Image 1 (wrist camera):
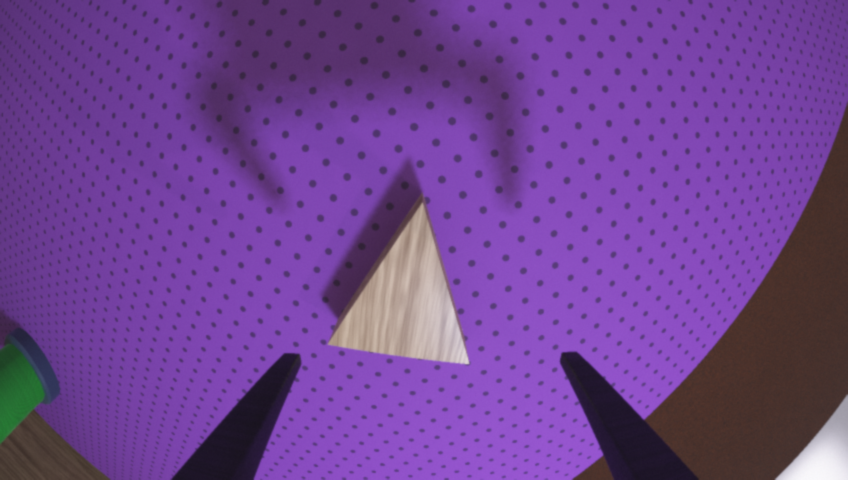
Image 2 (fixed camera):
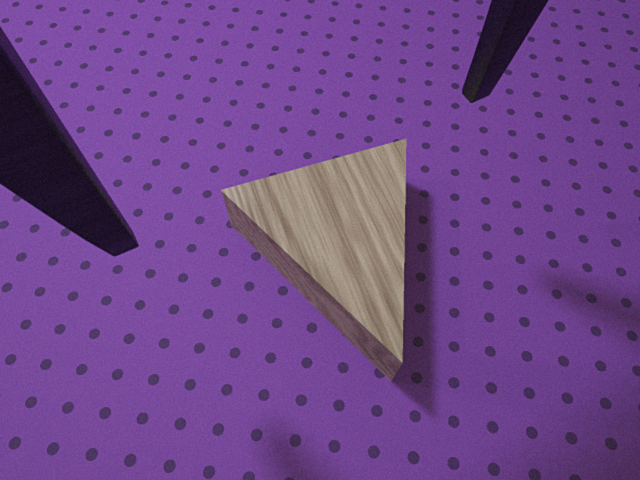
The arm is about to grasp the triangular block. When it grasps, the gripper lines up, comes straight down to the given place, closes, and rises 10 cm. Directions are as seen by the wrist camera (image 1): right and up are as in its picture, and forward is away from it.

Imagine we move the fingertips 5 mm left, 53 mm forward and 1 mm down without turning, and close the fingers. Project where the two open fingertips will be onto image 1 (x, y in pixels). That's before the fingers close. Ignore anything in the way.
(325, 327) and (512, 327)

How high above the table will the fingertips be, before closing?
15 mm

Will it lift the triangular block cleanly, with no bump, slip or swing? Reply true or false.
true

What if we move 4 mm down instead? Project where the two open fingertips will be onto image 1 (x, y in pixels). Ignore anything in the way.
(301, 367) and (559, 366)

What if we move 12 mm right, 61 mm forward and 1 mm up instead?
(360, 320) and (540, 318)

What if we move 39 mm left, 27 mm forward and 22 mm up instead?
(239, 285) and (451, 289)

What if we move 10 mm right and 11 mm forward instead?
(334, 351) and (573, 347)

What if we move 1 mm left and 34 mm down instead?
(305, 438) and (548, 437)

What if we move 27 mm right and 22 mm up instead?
(373, 300) and (628, 294)

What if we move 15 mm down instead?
(304, 395) and (556, 394)
